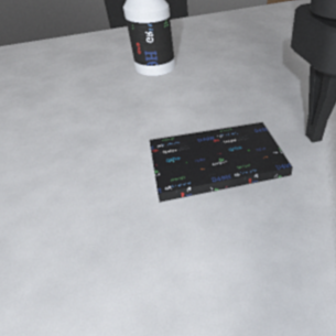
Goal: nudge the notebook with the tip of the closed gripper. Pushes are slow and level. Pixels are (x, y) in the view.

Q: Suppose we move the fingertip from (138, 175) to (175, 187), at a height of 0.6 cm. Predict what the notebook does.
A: It slides, and turns counterclockwise by about 15° (seen from above).
